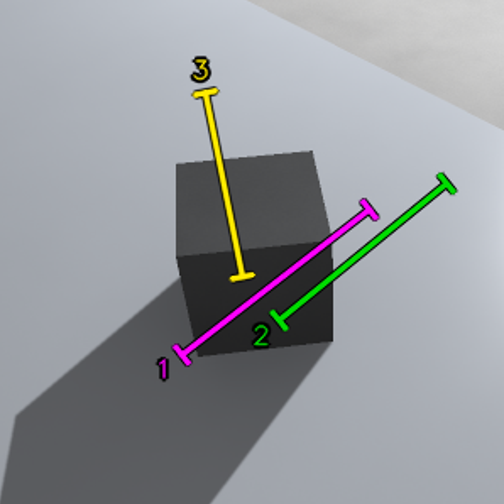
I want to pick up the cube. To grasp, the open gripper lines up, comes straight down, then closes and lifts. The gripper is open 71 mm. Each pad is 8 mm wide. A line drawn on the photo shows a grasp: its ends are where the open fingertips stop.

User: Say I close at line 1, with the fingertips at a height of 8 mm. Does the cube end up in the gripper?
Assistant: Yes
